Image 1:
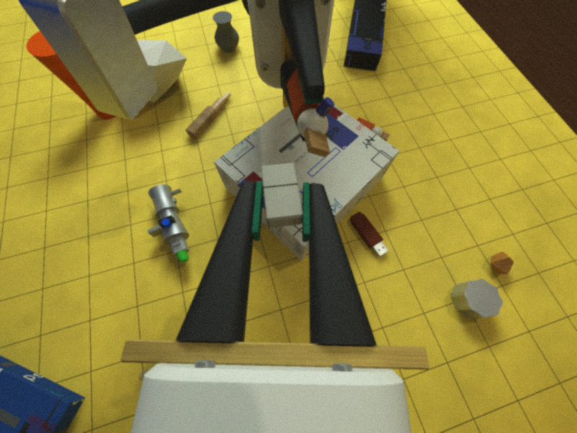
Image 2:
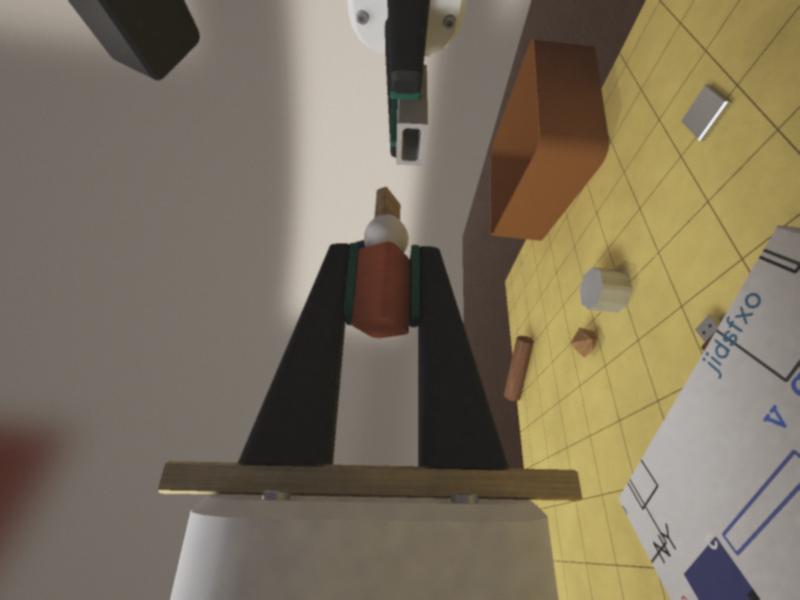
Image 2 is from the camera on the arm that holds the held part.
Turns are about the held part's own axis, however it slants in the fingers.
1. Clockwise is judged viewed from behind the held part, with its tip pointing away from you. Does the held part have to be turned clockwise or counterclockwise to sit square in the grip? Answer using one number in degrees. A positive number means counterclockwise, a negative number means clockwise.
-30
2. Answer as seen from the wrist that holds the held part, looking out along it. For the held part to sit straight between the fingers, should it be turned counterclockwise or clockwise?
Clockwise
